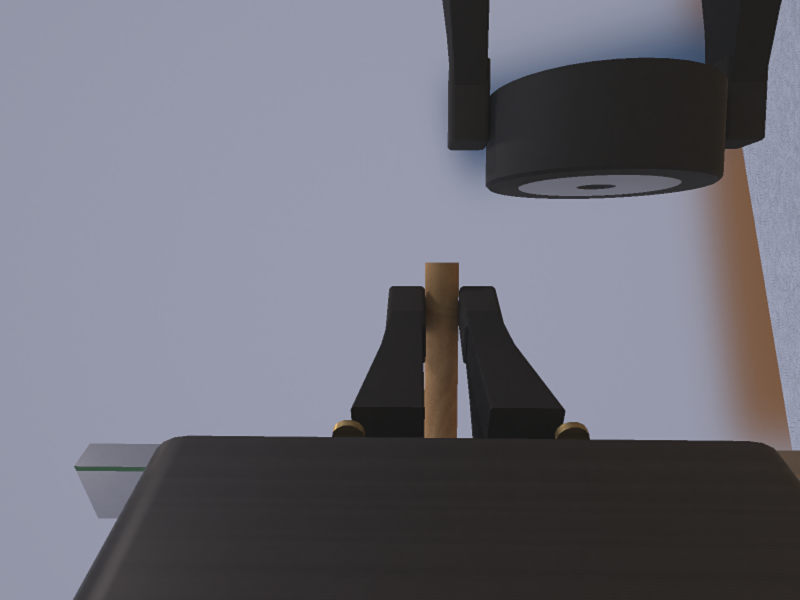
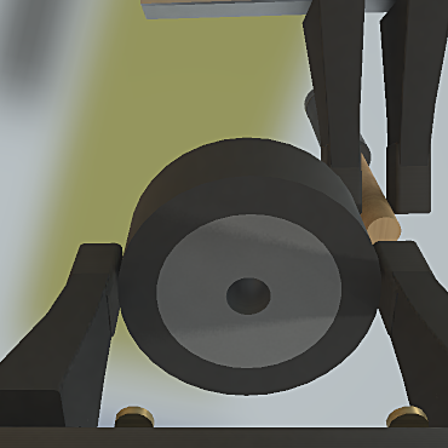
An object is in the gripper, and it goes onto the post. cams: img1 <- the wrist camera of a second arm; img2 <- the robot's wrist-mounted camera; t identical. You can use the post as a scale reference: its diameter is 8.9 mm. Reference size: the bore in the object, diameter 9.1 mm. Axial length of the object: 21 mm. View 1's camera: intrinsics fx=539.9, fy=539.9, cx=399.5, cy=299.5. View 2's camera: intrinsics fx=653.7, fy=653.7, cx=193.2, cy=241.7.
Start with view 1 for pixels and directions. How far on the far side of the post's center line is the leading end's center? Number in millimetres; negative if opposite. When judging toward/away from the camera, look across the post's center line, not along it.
-0.5
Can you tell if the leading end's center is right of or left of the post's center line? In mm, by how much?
37.6 mm right
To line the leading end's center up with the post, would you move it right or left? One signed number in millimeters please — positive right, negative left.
-37.6
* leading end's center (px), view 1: [595, 186]
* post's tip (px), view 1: [442, 262]
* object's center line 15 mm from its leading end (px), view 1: [597, 124]
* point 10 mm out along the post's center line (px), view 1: [442, 223]
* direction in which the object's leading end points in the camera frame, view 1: [-0.01, 1.00, 0.07]
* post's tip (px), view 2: [383, 232]
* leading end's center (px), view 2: [244, 245]
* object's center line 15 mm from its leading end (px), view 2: [247, 280]
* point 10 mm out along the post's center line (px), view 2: [393, 251]
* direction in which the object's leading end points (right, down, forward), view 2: [0.03, -0.49, 0.87]
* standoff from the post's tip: 18.5 mm
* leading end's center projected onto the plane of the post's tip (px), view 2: [241, 210]
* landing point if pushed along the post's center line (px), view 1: [593, 262]
